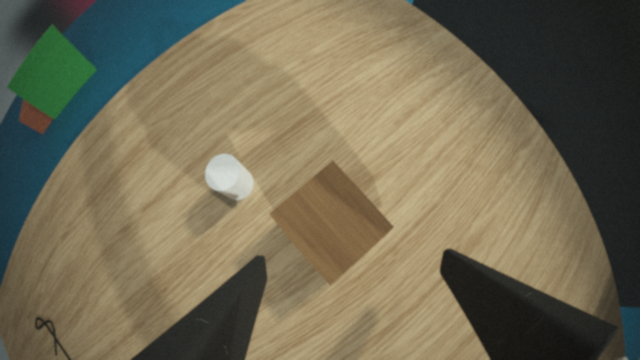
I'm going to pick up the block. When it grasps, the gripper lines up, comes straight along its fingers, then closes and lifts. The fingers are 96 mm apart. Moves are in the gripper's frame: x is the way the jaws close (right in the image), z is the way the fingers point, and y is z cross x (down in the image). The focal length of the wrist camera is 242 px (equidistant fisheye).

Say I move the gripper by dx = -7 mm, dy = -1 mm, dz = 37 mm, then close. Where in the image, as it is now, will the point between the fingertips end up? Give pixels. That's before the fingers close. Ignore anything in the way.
(340, 238)

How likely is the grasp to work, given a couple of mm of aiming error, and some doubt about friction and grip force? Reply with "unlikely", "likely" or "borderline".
borderline

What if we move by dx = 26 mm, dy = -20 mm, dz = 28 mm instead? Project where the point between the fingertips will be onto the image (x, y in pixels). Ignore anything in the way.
(395, 214)

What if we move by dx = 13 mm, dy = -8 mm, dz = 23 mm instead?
(374, 236)

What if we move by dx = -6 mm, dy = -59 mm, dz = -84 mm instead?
(426, 199)

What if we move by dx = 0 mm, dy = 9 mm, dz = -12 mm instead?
(360, 295)

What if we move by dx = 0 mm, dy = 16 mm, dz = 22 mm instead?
(352, 271)

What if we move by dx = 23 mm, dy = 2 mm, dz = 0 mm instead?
(399, 269)

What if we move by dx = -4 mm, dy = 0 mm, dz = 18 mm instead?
(347, 252)
